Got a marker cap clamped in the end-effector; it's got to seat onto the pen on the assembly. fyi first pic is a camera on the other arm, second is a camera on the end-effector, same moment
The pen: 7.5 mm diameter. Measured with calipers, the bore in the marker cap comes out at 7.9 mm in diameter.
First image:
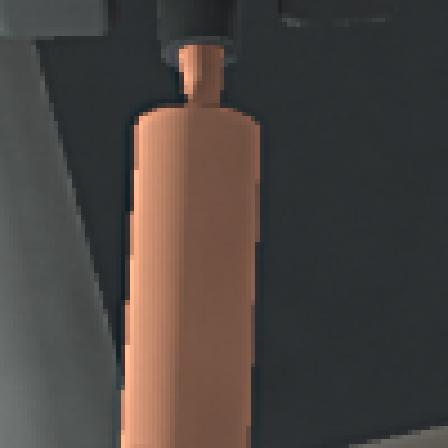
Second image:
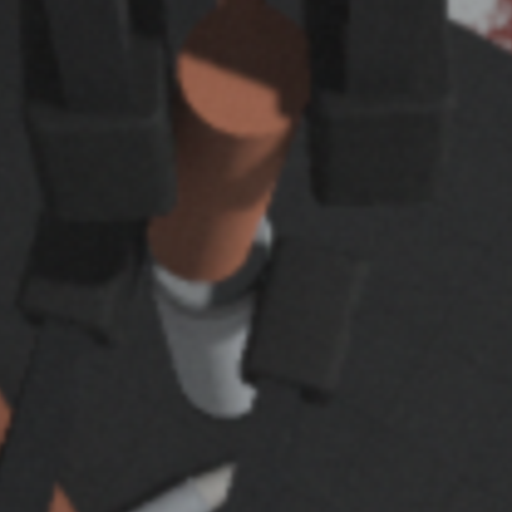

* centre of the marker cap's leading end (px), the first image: [199, 125]
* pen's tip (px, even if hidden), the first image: [205, 118]
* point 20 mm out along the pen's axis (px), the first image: [218, 346]
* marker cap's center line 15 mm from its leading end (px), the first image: [191, 300]
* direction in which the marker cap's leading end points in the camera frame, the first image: [0.03, -0.98, 0.21]
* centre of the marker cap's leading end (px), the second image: [199, 233]
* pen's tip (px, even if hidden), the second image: [202, 210]
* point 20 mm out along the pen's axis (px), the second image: [194, 159]
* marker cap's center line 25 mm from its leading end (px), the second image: [219, 166]
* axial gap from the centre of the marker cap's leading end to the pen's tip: 2 mm
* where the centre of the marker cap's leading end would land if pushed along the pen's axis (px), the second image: [200, 237]
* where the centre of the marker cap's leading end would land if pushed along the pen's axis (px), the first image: [198, 106]
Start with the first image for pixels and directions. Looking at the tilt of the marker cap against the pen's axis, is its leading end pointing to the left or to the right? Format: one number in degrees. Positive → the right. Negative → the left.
6
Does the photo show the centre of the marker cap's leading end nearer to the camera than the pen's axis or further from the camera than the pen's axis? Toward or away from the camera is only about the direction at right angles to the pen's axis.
nearer
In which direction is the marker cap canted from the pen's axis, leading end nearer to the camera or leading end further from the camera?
nearer
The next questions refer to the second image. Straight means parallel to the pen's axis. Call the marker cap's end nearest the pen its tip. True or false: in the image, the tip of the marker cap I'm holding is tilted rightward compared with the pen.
False
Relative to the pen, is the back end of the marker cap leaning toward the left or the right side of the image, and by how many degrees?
Toward the right side, 6 degrees
